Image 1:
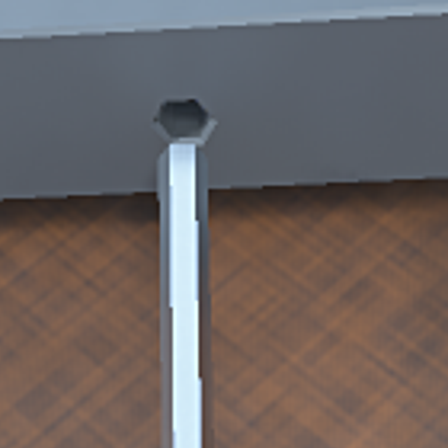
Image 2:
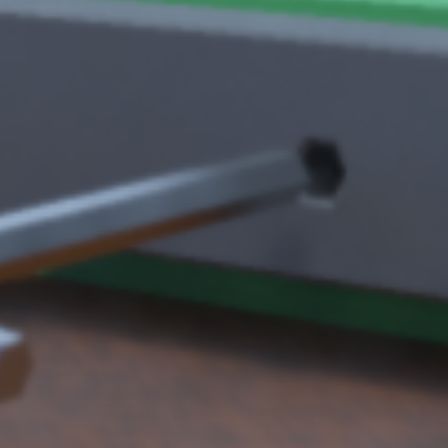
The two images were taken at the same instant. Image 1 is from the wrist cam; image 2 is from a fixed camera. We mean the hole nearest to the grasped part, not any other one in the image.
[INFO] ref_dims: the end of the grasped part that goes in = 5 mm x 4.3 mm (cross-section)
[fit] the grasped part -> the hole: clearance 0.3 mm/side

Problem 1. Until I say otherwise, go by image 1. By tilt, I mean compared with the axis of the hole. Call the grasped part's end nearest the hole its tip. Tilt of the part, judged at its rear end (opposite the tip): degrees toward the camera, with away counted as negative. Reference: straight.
-6°
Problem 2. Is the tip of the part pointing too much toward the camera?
Yes
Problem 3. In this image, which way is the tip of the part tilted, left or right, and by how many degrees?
Left, 2 degrees
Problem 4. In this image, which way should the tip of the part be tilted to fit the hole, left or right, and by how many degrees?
Right, 2 degrees
